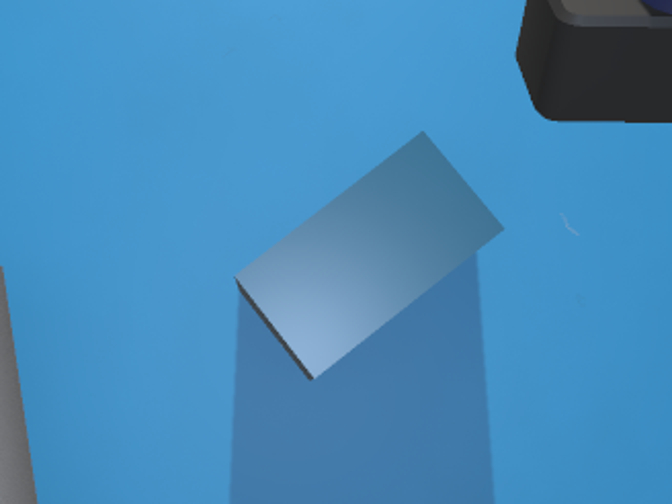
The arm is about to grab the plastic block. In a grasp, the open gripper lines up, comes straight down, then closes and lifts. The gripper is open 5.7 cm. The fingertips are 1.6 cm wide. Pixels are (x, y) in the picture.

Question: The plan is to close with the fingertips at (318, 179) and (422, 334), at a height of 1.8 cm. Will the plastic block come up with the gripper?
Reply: Yes
